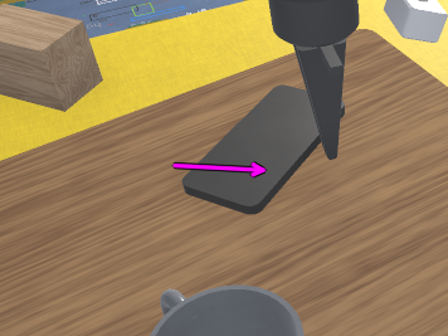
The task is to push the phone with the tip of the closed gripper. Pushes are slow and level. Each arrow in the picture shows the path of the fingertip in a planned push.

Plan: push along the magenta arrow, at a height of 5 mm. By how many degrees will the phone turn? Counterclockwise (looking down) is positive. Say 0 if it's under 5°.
33
